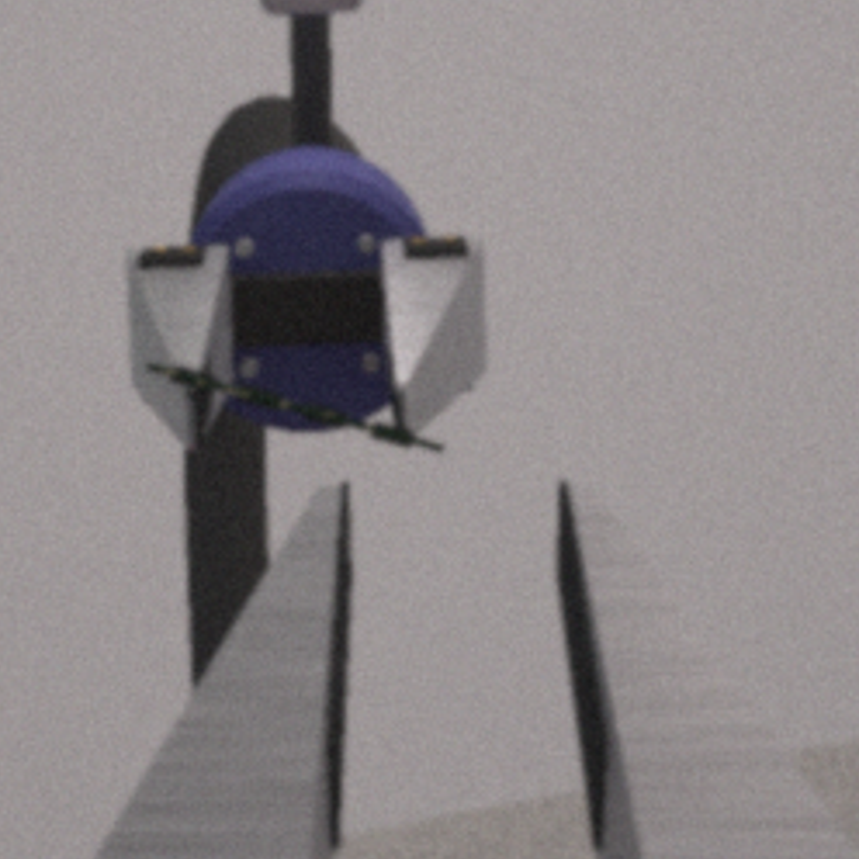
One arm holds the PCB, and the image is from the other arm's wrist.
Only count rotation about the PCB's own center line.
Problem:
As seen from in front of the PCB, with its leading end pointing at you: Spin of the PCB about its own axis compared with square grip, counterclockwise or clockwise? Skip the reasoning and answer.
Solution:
clockwise

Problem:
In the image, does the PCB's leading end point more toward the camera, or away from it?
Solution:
toward
